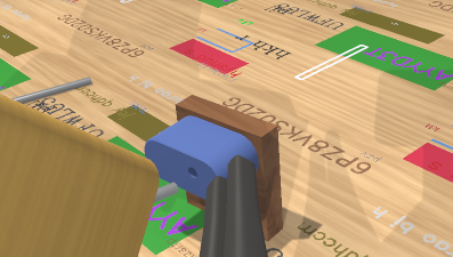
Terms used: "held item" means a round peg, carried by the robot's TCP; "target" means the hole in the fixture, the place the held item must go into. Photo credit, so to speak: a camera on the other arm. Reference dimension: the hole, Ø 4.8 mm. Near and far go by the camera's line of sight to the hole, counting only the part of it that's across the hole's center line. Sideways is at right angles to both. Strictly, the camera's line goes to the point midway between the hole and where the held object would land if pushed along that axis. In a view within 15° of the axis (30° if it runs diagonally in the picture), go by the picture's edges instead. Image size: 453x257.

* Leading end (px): (175, 187)
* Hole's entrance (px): (192, 172)
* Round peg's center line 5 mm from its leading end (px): (163, 192)
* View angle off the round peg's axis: 65°
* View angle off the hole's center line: 56°
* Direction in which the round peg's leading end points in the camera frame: [0.80, -0.26, 0.54]
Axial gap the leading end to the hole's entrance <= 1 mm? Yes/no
No
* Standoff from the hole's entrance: 10.7 mm
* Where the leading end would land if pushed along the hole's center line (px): (194, 174)
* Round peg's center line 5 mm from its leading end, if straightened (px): (165, 194)
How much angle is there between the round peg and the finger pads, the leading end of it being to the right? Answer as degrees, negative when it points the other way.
+26
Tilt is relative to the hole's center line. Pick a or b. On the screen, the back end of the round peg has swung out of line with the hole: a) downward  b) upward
b
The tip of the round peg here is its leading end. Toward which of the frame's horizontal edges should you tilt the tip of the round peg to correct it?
Toward the top edge
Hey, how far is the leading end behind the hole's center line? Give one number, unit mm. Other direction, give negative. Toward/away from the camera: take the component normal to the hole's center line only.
-0.6
